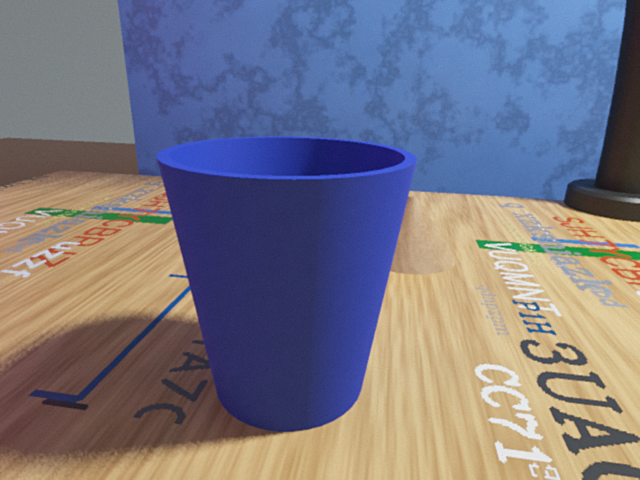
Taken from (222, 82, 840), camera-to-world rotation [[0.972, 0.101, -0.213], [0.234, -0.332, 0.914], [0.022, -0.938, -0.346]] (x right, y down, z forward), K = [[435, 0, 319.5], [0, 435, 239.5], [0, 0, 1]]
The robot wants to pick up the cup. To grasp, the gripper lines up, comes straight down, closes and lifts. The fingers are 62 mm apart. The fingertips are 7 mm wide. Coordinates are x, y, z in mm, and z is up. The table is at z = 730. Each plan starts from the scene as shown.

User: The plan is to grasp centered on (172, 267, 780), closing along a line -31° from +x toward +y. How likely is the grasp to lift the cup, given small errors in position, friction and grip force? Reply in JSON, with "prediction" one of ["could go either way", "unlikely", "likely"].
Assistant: {"prediction": "unlikely"}

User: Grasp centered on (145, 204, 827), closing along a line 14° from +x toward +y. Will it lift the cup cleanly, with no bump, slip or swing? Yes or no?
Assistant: No
